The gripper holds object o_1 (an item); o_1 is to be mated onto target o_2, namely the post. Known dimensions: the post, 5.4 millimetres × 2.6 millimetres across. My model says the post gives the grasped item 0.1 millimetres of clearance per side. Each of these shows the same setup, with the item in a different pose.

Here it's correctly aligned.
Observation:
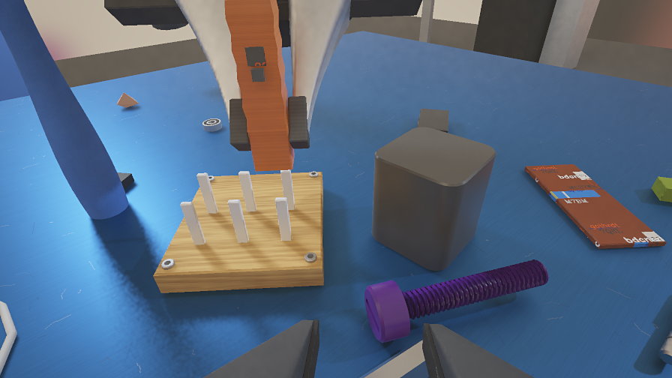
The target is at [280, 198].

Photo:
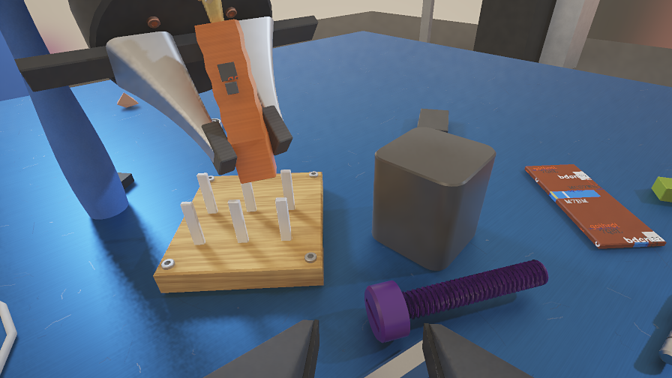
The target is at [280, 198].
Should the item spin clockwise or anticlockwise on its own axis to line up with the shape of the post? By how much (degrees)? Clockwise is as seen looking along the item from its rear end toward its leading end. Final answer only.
7° clockwise
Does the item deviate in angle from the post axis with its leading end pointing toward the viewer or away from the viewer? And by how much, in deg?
11° toward
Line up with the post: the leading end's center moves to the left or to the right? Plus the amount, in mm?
7.9 mm right
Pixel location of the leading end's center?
[259, 175]
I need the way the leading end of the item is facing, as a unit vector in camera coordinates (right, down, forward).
[0.15, 0.89, 0.42]
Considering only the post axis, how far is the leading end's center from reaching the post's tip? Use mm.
11.0 mm
